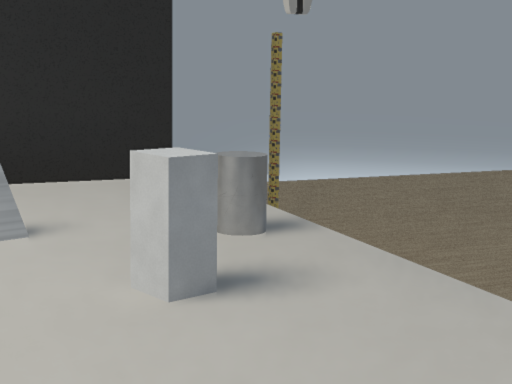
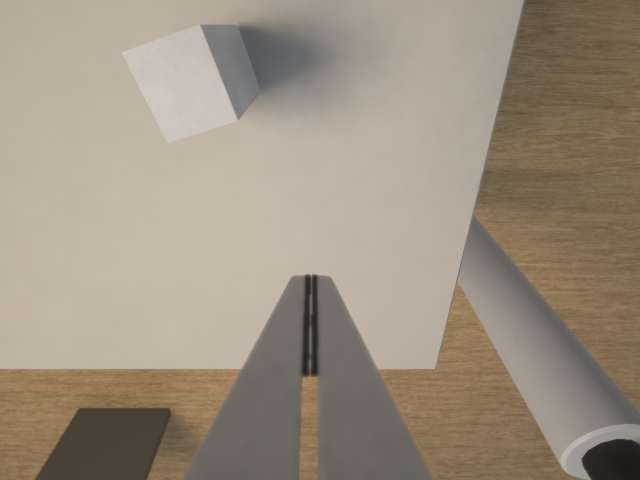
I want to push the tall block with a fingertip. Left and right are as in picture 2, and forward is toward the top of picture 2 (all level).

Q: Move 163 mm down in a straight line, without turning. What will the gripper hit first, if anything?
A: The table
